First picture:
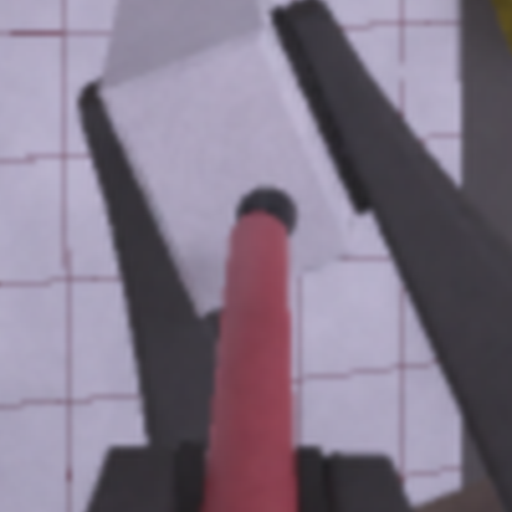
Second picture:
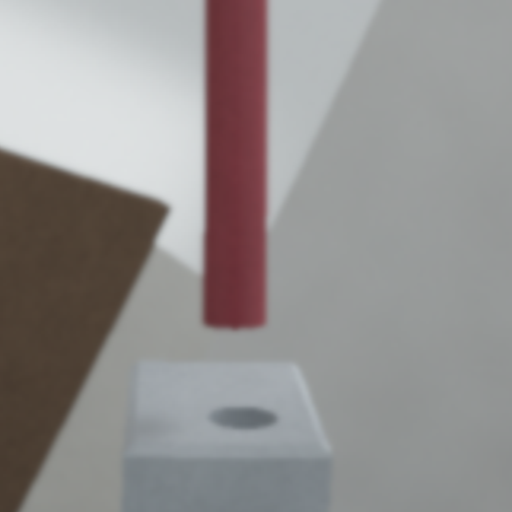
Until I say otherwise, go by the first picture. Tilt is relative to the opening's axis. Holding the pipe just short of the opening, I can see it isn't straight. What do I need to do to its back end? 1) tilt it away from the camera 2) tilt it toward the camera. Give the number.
1

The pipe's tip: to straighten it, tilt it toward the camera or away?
Toward, by 3°.

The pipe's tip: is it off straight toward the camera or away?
Away, by 3°.

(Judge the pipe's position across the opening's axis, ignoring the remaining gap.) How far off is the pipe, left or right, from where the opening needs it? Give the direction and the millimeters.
1.3 mm left

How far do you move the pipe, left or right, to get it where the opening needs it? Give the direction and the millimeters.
1.3 mm right

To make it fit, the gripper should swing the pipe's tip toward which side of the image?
Left

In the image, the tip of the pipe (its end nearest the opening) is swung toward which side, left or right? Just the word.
right

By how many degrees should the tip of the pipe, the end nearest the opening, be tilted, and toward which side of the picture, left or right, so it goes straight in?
2° to the left
